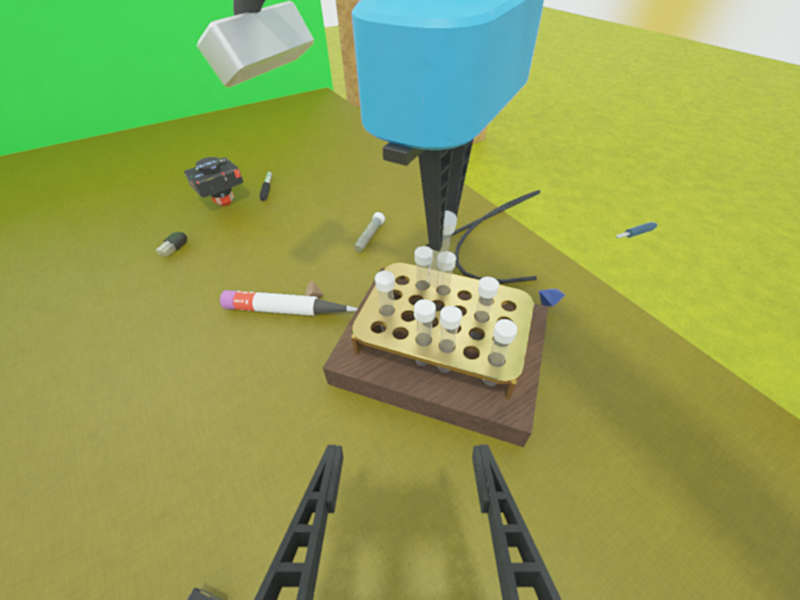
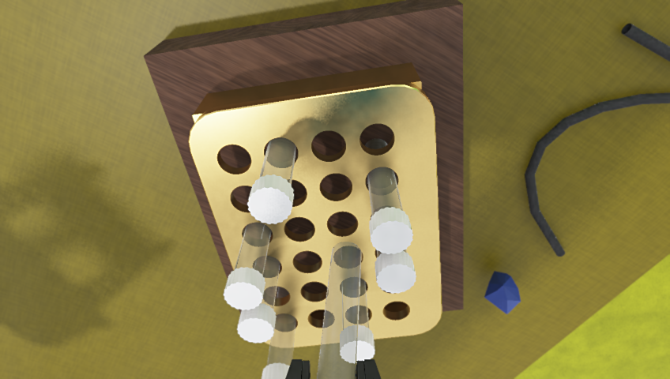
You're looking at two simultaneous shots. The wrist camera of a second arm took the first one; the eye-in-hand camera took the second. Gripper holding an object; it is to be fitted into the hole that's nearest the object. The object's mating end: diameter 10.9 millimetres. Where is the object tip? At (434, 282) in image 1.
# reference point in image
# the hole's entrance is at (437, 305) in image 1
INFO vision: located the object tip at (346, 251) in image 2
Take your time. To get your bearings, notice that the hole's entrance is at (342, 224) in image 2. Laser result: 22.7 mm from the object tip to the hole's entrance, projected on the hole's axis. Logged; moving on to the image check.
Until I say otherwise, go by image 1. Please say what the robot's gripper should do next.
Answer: Swing the object's rear end 4° left and 7° farther from the camera, pivoting on its tip. Move the object 3.7 mm right and 2.7 mm closer to the camera. Then slide it straight in.
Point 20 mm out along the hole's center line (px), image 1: (438, 287)
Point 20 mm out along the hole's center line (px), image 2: (343, 255)
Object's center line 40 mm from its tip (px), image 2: (338, 348)
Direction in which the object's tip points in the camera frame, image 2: [0.08, -0.63, 0.77]
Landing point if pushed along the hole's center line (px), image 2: (345, 215)
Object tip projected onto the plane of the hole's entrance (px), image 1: (432, 302)
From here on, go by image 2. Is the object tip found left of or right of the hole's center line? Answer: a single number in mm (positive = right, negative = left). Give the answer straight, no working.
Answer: 1.3
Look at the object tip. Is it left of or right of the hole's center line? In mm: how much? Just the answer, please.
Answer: Right, 1.3 mm
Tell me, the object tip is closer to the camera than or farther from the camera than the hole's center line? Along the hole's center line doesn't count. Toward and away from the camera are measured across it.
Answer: Closer
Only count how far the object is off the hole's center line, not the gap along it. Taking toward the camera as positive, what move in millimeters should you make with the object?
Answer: -4.4 mm
